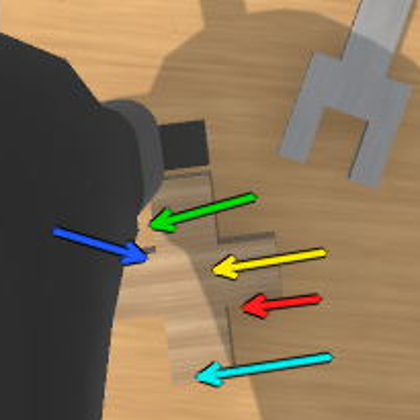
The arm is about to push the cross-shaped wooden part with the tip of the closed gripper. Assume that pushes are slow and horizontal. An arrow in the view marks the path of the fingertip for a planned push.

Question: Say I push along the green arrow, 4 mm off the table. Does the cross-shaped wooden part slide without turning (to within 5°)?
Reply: No
